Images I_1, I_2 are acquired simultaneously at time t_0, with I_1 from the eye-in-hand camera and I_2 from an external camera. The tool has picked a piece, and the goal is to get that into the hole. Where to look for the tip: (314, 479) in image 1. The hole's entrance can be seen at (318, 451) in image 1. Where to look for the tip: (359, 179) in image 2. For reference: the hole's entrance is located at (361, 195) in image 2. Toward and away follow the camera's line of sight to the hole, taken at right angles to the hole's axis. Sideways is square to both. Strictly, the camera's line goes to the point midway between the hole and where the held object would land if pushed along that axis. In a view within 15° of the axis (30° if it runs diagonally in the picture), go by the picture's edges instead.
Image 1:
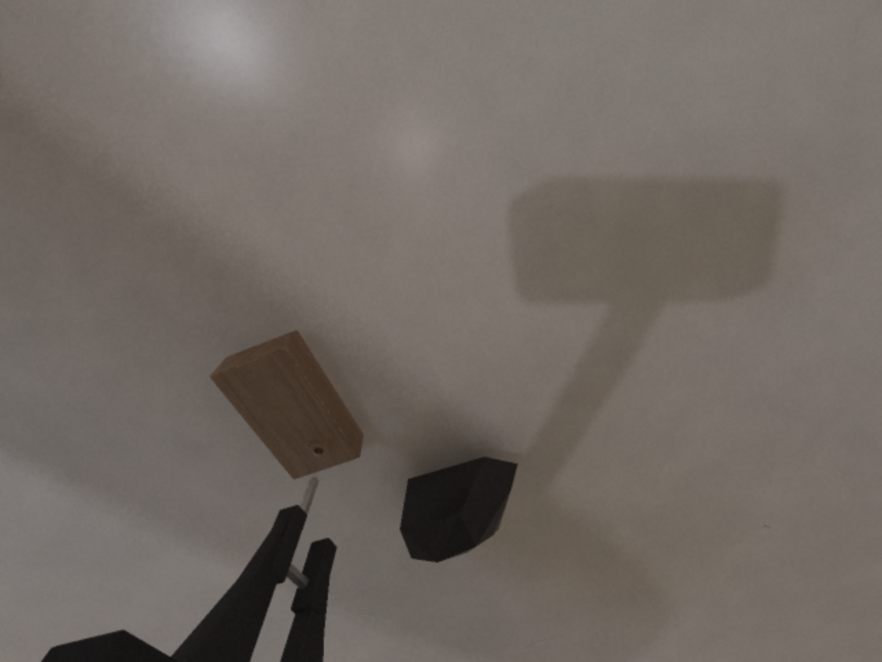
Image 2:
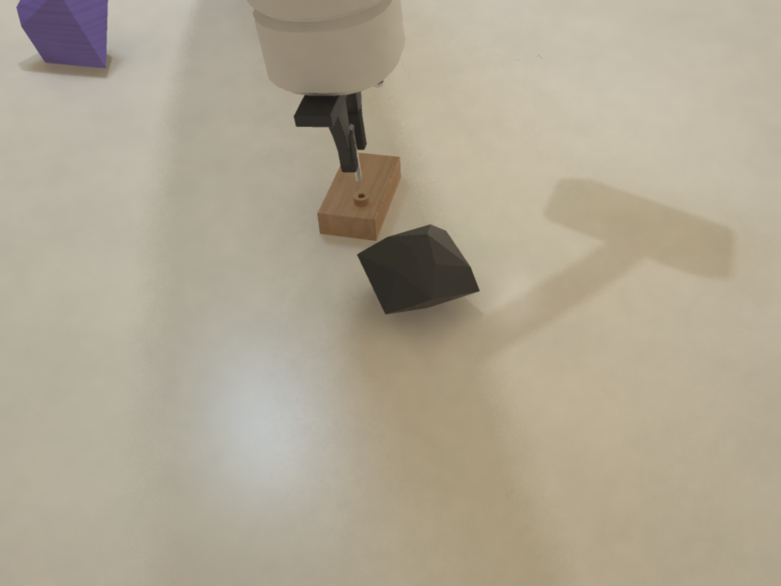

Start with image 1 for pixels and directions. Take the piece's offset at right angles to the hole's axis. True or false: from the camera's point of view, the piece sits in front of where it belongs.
False
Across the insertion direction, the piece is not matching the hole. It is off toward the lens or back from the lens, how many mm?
Back from the lens, 1.6 mm.
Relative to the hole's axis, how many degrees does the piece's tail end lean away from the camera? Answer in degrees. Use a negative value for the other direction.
3
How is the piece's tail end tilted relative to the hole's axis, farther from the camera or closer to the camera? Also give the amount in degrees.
3° farther
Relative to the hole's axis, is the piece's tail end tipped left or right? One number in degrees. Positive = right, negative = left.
-3
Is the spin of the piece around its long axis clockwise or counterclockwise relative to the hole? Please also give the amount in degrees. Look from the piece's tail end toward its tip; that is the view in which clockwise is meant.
Hard to tell from this view: somewhere between 8° clockwise and 30° counterclockwise. A closer look or another angle would help.
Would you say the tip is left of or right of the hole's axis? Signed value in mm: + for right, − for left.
1.7
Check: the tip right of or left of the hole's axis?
right
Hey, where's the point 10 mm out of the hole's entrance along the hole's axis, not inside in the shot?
(312, 472)
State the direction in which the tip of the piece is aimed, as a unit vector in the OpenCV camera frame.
[0.00, -0.48, 0.87]
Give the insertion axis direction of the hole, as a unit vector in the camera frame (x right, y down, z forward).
[-0.06, -0.45, 0.89]
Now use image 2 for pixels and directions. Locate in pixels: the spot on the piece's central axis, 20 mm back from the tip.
(353, 146)
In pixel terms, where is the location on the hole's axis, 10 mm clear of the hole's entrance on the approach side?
(360, 179)
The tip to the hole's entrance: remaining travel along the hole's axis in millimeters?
11.8 mm
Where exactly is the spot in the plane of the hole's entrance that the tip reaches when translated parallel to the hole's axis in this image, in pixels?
(360, 198)
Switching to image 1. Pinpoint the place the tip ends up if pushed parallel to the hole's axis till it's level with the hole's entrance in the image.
(321, 455)
